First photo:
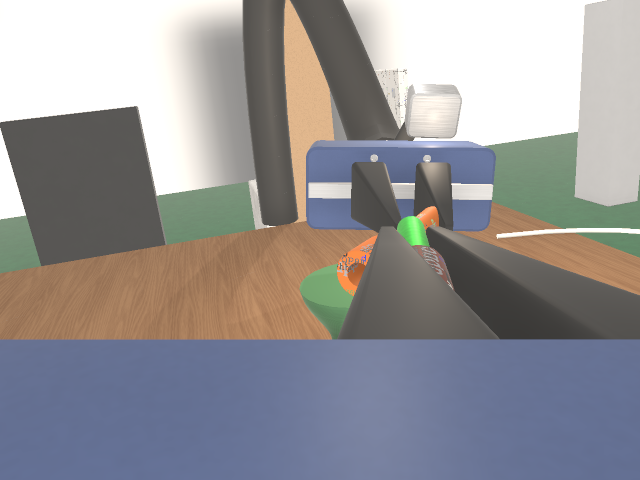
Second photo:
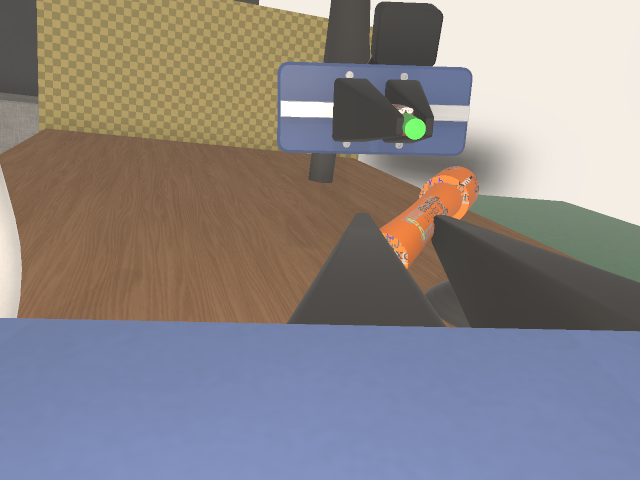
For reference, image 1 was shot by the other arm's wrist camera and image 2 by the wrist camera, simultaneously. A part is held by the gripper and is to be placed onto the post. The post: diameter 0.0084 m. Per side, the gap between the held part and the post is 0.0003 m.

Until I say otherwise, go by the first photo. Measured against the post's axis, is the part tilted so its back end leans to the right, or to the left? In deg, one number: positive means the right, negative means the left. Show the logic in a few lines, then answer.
Leading end at (358, 274)
50 mm back along its center line: (406, 239)
If it were straight, that would be at (363, 234)
The difference has a component of 42.2 px to the right
At about 2.29 px/mm, that's 42.2 / 2.29 = 18.4 mm
Its back end leans asin(18.4 / 50) = 22° that way, so its leading end points to the left
Final answer: 22

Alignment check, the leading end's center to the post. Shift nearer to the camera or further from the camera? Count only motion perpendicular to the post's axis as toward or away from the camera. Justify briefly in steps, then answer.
Leading end at (358, 274), post at (410, 229)
Gap along the axis ≈ 13.3 mm
Pushed straight on, it lands at (357, 289)
Its miss has a component of 60.5 px further from the camera
Scale that way ≈ 2.96 px/mm
Offset = 60.5 / 2.96 = 20.4 mm
Final answer: nearer

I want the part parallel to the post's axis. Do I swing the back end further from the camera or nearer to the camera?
nearer
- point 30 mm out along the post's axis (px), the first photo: (406, 206)
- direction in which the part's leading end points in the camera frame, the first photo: [-0.47, 0.25, -0.84]
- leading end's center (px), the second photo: (456, 188)
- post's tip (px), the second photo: (415, 129)
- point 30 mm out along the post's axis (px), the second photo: (425, 137)
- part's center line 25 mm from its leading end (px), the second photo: (442, 201)
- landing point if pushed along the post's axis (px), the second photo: (449, 181)

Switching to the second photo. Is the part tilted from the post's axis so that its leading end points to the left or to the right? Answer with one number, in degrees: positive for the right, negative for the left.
22

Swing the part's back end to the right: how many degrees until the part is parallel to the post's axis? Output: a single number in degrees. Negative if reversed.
22
